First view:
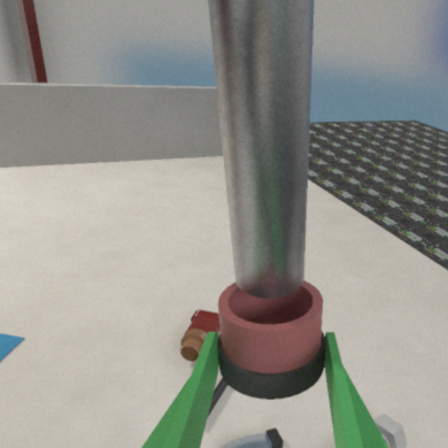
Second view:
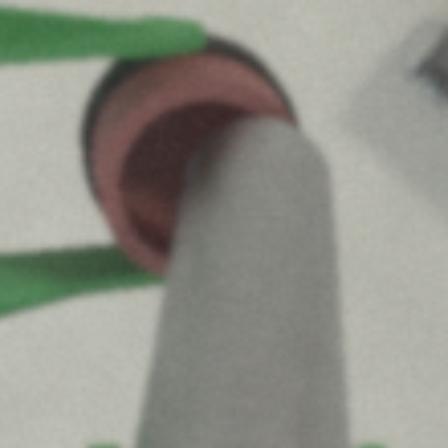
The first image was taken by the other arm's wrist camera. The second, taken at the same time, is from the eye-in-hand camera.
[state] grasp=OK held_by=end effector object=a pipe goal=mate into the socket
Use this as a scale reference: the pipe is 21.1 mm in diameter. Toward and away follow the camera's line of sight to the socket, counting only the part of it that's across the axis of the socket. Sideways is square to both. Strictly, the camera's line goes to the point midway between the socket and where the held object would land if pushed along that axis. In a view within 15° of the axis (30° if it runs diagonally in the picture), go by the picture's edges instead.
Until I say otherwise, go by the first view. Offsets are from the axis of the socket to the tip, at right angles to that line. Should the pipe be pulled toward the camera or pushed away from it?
pulled
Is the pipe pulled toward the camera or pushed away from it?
pushed
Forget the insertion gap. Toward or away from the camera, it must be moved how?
Toward the camera
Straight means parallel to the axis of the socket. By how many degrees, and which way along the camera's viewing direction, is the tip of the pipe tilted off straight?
9.7° away from the camera
